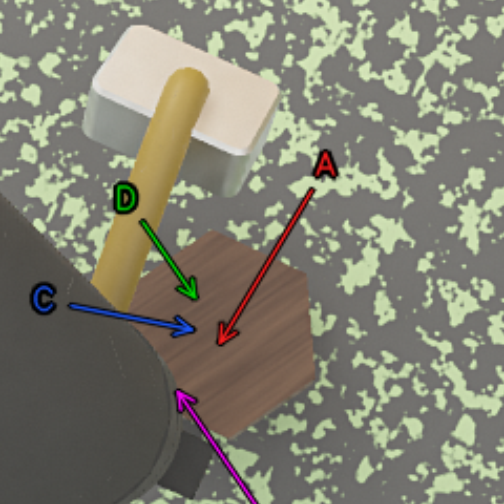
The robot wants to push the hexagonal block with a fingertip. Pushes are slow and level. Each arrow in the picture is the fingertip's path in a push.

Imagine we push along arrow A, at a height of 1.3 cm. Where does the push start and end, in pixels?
From [312, 190] to [220, 342]

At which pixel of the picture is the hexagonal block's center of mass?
[221, 337]

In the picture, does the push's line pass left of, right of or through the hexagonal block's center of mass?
Through it

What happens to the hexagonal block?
It slides along with almost no turn.
